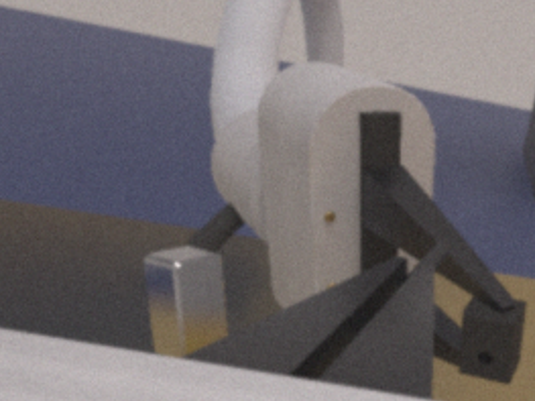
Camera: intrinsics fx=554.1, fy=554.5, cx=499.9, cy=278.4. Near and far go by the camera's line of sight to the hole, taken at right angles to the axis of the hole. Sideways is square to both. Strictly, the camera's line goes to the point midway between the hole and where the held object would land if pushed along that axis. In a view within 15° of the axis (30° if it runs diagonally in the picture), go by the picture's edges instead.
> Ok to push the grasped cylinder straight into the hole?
No. Shift the grasped cylinder 32.7 mm right and 24.9 mm away from the camera. Then guide it straight in.
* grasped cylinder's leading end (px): (443, 248)
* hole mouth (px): (485, 358)
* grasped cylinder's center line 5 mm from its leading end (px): (437, 254)
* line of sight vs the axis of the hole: 35.8°
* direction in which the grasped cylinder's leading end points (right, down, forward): [0.24, -0.41, 0.88]
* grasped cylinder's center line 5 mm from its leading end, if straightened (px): (437, 254)
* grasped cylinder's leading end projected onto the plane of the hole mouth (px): (444, 247)
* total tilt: 2.0°
